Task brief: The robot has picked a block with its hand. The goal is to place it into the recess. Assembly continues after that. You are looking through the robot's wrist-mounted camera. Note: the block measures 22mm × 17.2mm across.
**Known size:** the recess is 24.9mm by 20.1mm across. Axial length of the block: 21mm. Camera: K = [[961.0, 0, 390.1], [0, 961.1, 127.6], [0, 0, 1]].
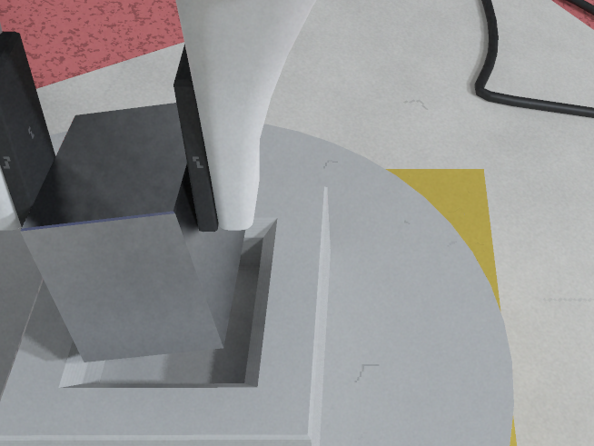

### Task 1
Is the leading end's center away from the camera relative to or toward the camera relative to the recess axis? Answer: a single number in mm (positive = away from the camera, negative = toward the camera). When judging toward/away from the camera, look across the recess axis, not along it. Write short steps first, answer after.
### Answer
Leading end at (171, 290), recess at (177, 295)
Gap along the axis ≈ 3.5 mm
Pushed straight in, it lands at (174, 308)
Its miss has a component of 11.8 px toward the camera
Scale that way ≈ 5.74 px/mm
Offset = 11.8 / 5.74 = 2.1 mm
So: -2.1

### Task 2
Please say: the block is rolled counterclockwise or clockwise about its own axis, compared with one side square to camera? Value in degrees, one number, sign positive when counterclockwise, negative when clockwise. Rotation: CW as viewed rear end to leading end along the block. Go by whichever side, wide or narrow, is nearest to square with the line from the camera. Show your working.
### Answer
Across its leading end, its midline runs from (106, 297) to (236, 283)
Square to the camera, that would run from (105, 317) to (233, 265)
So it's rolled about 25° clockwise
So: -25

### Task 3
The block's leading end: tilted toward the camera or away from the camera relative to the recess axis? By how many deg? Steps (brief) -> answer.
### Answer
If it were straight, the block would be seen about 42° from end-on
It's seen about 50° from end-on
Its rear end leans 50 - 42 = 8° away from the camera, so its leading end points toward the camera
So: toward, 8 degrees

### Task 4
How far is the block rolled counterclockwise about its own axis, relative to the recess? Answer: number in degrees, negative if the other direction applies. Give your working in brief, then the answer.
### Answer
Across its leading end, its midline runs from (106, 297) to (236, 283)
Matched to the recess, that would run from (106, 297) to (236, 283)
So it's rolled about 0°
So: 0

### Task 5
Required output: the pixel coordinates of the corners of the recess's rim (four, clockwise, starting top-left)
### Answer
(121, 227), (262, 227), (242, 373), (78, 374)

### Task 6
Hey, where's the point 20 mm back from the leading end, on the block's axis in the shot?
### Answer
(123, 168)

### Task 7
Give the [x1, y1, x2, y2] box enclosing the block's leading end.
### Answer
[84, 227, 246, 363]

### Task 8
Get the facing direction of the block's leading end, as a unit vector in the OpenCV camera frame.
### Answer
[0.15, 0.81, 0.57]

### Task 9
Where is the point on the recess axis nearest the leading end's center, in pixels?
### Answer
(173, 277)
